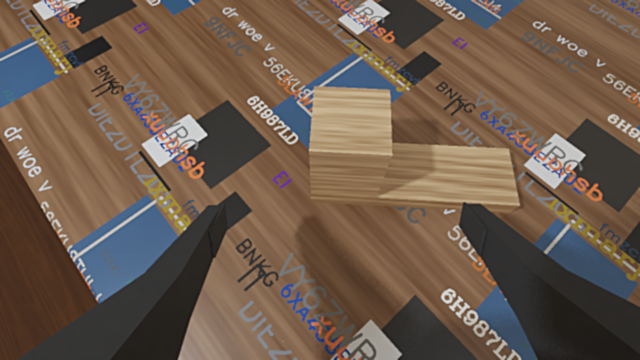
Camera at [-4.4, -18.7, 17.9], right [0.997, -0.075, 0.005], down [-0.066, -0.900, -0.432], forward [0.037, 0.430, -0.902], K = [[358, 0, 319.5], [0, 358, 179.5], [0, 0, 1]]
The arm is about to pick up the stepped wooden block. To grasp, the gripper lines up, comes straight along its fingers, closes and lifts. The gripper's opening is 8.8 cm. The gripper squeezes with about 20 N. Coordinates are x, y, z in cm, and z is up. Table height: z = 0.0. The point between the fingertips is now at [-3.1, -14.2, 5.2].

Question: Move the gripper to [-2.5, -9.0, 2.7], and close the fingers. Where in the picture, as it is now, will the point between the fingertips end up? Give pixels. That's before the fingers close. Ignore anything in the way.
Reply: [343, 133]

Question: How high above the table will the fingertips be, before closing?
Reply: 2.7 cm

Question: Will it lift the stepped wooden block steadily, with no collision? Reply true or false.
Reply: true

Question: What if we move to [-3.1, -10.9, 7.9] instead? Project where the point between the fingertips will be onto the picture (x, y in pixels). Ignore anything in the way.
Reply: [339, 97]

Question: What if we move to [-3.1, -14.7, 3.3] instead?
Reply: [342, 242]

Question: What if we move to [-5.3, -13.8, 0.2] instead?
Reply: [293, 243]

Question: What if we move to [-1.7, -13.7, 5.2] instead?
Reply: [380, 201]

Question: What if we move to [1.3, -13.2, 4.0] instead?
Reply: [444, 194]

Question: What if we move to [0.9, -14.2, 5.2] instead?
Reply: [450, 207]

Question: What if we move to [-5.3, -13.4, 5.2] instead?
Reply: [285, 200]
